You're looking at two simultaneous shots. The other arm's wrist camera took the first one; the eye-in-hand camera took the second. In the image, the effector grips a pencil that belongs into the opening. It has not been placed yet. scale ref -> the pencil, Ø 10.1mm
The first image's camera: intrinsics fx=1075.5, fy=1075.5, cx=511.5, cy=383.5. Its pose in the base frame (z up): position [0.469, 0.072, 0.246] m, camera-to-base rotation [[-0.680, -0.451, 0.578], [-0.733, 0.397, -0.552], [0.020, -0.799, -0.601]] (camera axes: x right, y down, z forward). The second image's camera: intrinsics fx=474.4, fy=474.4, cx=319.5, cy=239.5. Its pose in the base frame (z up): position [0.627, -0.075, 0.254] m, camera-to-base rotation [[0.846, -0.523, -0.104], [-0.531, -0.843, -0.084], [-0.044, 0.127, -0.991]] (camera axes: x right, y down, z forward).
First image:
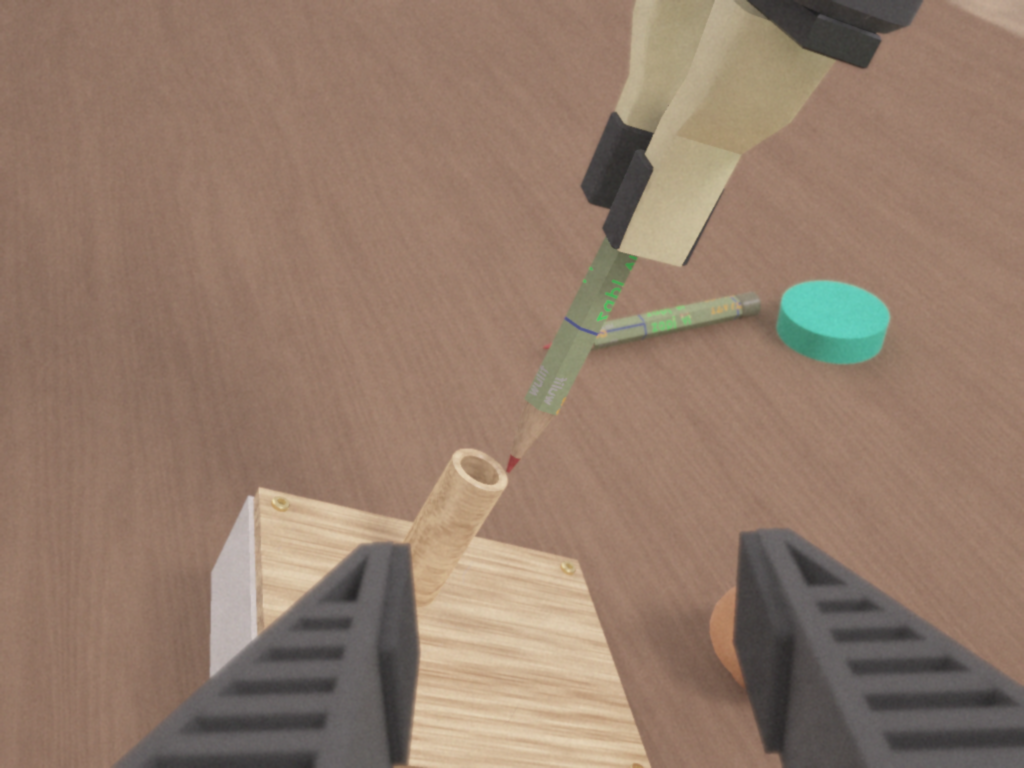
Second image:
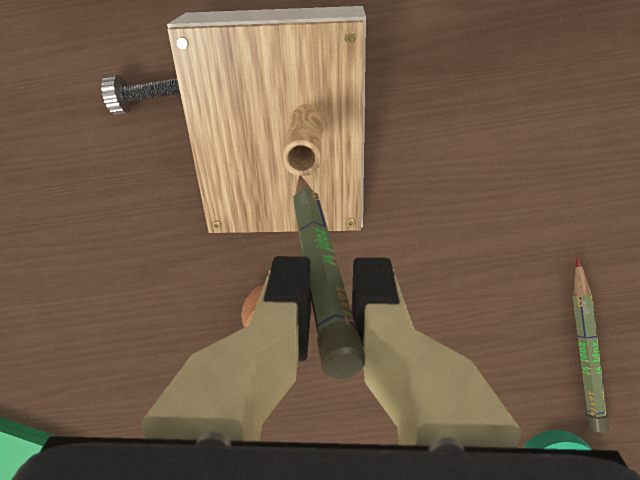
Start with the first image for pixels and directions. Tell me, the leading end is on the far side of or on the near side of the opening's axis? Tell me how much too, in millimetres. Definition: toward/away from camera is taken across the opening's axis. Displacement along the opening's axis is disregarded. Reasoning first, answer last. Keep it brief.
The first image: leading end at (507, 471), opening at (480, 468)
The second image: leading end at (300, 176), opening at (301, 159)
Let g be the gap along the axis, d the offset away from the first image's camera, and s the offset to the right in the first image
s ≈ 6.1 mm
In the first image it looks 2.7 mm out along the axis: 0.85 g + 0.53 d - 0.01 s = 2.7
In the second image it looks 0.5 mm across the axis (right is positive): 0.94 d - 0.33 s = 0.5
Solving: g = 1.6 mm, d = 2.7 mm
So: far side, 2.7 mm
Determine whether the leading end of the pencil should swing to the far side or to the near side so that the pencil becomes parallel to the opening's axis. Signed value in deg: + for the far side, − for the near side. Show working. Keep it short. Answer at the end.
If it were straight, the pencil would be seen about 59° from end-on
It's seen about 67° from end-on
Its tail end leans 67 - 59 = 8° to the far side, so its leading end points to the near side
So: 8
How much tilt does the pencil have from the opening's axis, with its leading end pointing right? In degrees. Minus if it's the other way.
5
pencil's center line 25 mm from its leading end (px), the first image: (551, 386)
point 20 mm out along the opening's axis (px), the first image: (518, 407)
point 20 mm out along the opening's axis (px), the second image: (297, 182)
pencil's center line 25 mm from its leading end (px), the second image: (307, 208)
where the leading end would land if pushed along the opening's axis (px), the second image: (300, 174)
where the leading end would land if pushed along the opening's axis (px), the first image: (504, 476)
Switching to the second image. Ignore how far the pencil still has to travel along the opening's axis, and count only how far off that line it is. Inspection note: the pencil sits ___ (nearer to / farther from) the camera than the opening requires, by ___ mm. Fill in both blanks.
Farther from, 6.6 mm
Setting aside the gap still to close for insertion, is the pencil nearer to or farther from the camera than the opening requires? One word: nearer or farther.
farther
